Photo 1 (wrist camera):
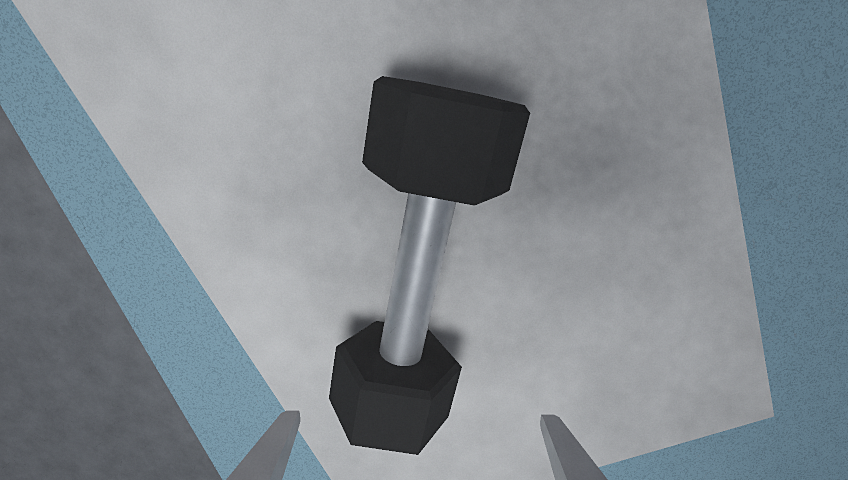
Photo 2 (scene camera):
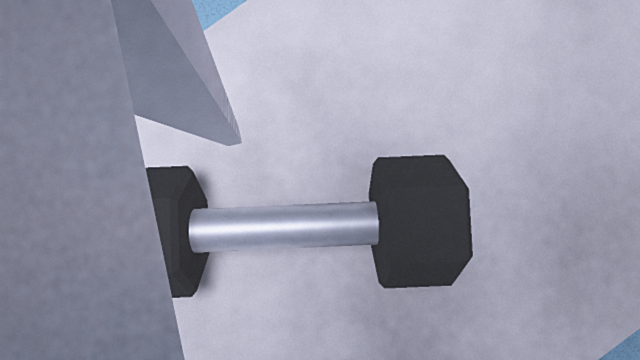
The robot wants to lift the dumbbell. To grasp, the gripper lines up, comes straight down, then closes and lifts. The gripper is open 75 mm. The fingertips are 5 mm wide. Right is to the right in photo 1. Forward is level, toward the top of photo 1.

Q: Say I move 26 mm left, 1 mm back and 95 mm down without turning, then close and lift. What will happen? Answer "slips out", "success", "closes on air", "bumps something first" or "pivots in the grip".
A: slips out

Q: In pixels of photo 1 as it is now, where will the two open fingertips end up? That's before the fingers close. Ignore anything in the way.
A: [298, 281] and [444, 283]

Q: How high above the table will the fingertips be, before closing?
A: 37 mm
